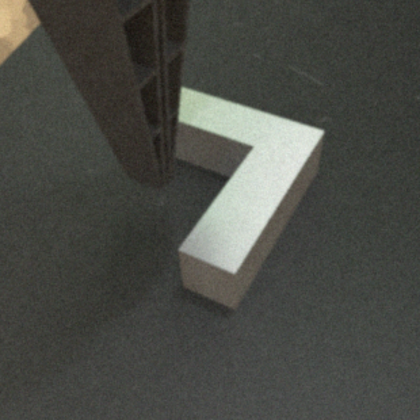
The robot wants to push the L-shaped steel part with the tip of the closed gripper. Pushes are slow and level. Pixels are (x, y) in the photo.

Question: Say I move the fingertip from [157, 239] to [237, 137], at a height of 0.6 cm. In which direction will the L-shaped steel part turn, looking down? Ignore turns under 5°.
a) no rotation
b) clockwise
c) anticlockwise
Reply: b
